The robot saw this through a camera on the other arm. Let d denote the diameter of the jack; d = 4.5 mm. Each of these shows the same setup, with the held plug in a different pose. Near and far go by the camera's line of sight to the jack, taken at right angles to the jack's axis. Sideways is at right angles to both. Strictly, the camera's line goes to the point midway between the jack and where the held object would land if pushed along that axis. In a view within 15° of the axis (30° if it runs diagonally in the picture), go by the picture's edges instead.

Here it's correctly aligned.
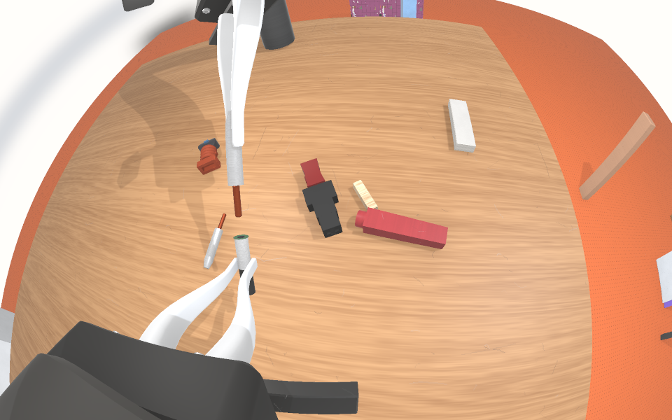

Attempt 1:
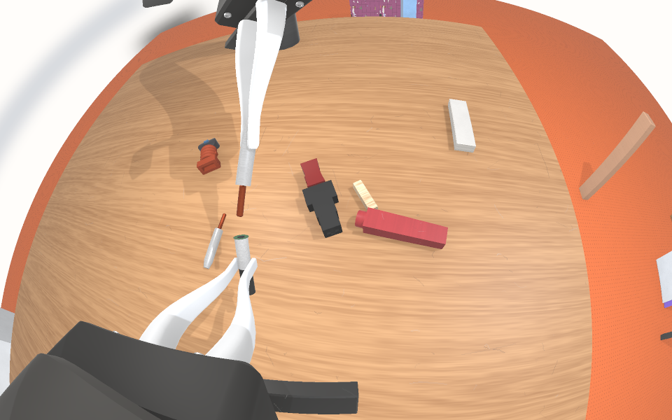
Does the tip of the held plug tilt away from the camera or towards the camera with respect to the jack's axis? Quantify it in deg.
towards, 3°
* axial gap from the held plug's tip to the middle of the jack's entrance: 11.5 mm

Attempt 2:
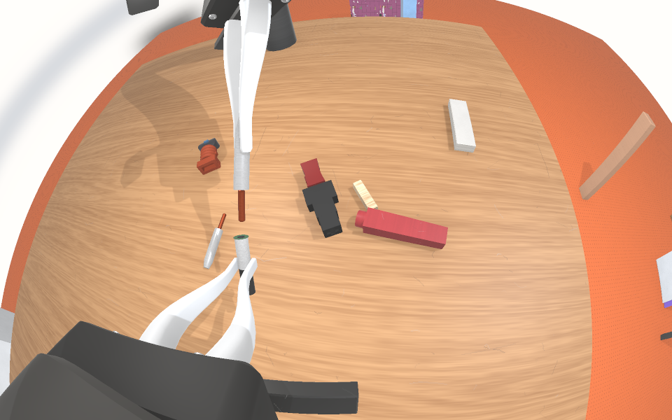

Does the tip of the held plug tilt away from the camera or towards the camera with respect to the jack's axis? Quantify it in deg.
towards, 3°
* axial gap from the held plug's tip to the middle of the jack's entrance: 9.0 mm

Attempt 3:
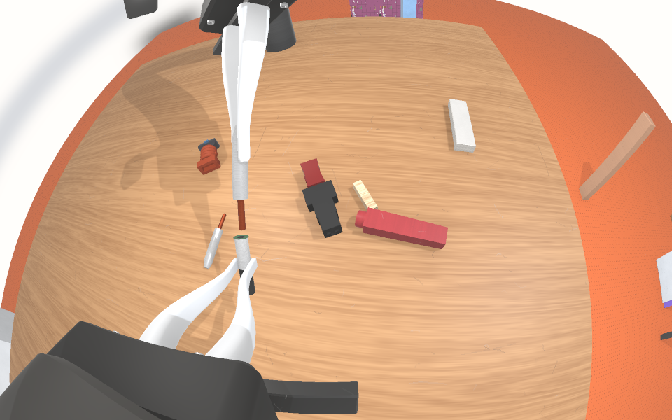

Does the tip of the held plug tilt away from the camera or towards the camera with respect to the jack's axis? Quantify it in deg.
towards, 2°
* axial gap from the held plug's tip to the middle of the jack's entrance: 3.9 mm

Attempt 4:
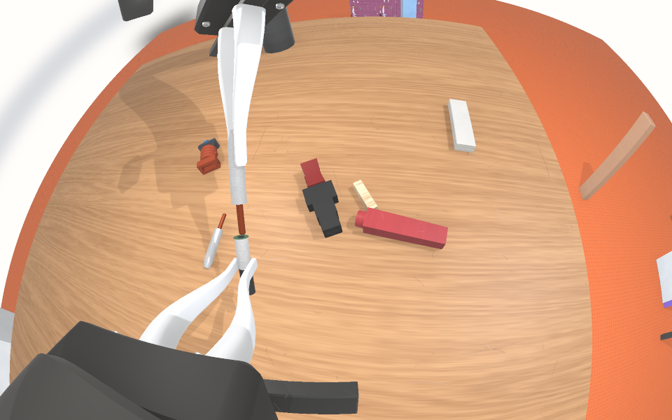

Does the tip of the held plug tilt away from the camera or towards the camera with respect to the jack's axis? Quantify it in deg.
0°
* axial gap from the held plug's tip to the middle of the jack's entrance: 1.5 mm

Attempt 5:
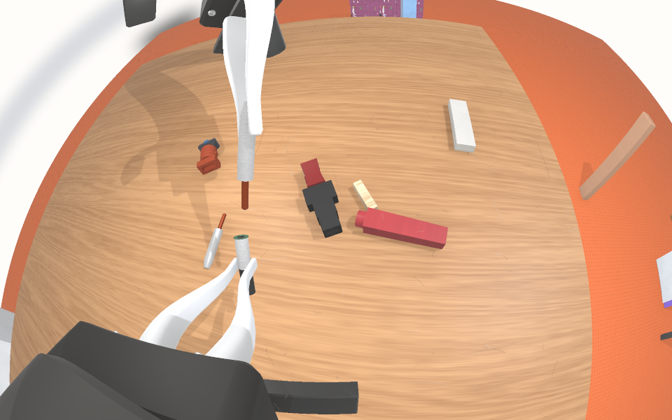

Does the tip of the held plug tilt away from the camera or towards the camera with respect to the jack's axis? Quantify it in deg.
away, 15°
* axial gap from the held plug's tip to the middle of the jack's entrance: 16.0 mm

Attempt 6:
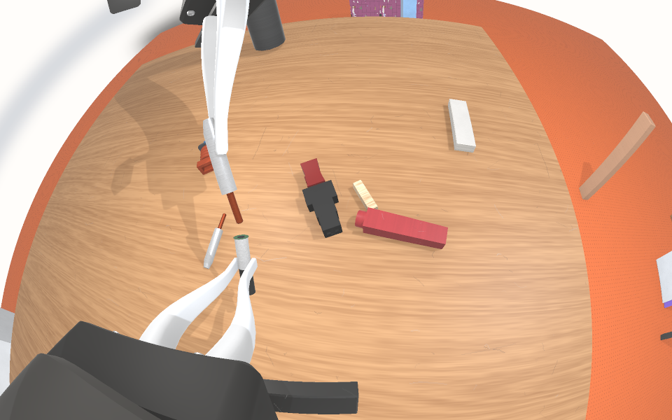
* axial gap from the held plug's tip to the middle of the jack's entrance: 9.4 mm

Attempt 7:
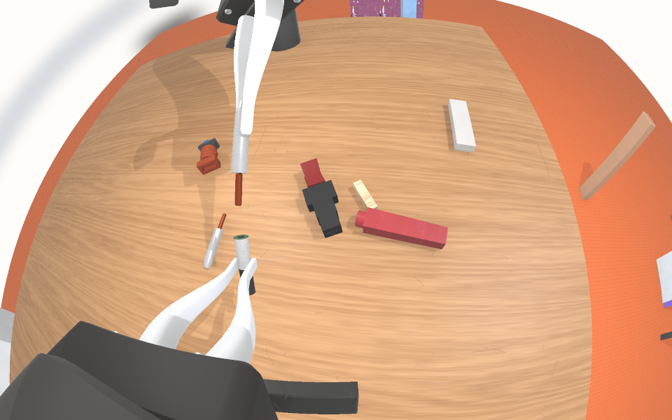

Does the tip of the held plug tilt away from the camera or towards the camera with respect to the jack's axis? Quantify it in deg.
towards, 6°
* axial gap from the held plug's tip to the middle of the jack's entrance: 18.5 mm
